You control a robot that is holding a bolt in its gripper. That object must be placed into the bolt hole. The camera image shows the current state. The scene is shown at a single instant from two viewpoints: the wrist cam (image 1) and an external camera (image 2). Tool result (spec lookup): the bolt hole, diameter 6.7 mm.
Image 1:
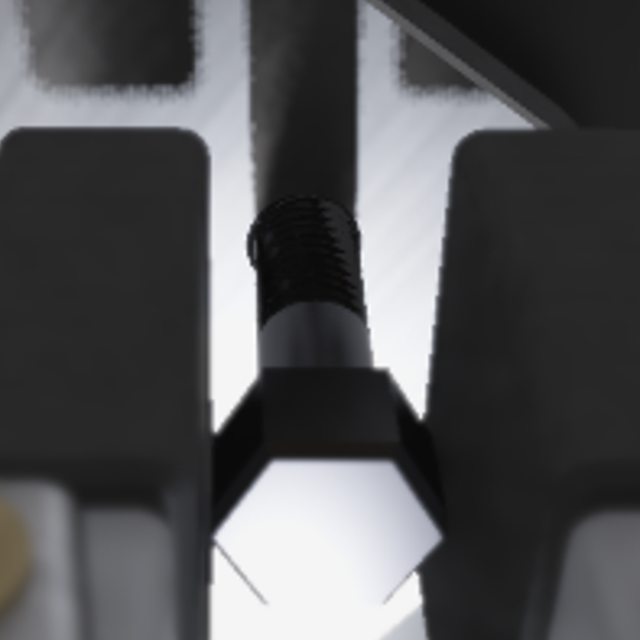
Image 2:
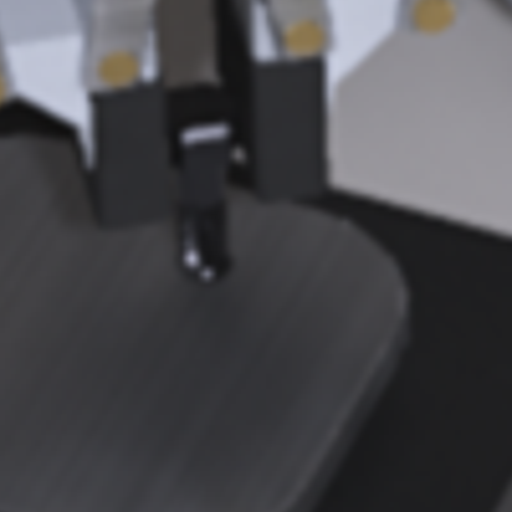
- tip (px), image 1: [305, 237]
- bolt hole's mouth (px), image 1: [303, 245]
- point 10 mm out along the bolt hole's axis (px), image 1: [311, 347]
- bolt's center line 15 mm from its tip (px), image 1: [318, 401]
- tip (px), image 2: [204, 258]
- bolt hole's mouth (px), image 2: [204, 262]
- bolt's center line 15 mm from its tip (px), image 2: [199, 165]
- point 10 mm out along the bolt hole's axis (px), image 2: [201, 200]
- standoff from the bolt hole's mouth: 0.1 mm
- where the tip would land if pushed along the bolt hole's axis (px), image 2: [204, 259]
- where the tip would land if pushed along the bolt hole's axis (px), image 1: [305, 236]

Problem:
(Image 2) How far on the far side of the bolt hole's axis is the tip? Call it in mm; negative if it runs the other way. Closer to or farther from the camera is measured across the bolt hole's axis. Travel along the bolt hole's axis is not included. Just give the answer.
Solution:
0.6

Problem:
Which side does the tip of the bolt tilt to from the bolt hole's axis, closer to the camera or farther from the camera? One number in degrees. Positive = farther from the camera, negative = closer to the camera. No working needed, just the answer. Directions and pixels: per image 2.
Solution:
0

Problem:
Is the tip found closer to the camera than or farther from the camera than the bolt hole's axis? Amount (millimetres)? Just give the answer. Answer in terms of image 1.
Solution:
0.6 mm closer
